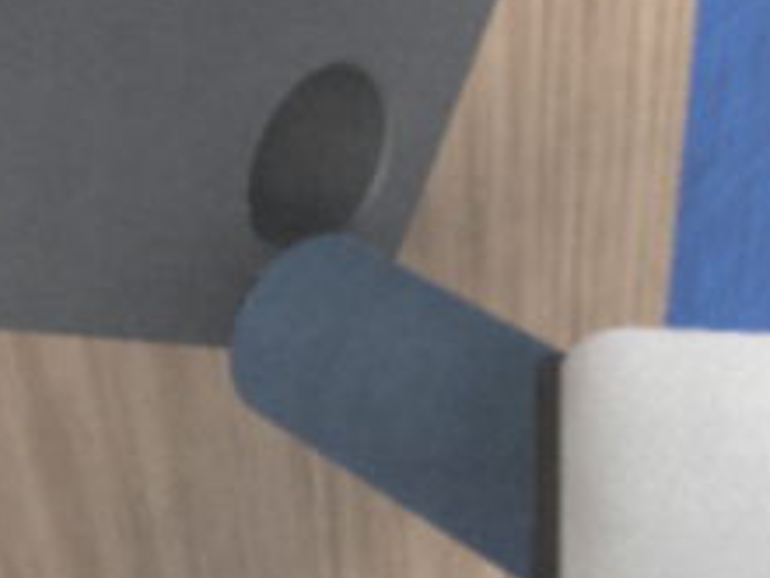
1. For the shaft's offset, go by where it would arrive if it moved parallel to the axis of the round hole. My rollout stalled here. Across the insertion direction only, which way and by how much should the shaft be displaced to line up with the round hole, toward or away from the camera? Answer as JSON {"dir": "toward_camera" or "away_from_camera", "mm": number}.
{"dir": "away_from_camera", "mm": 3.1}
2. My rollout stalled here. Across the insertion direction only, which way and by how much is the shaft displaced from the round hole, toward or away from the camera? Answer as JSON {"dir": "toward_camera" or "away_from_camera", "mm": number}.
{"dir": "toward_camera", "mm": 3.1}
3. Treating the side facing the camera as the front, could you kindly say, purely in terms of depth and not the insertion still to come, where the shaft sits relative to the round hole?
In front of it
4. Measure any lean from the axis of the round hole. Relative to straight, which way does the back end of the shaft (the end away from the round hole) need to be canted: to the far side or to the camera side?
Far side
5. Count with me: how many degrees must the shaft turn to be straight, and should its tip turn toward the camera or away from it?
4.7 degrees, toward the camera.
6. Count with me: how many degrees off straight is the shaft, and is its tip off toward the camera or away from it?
4.7 degrees, away from the camera.
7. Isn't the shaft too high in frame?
No
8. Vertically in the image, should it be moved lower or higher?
Higher
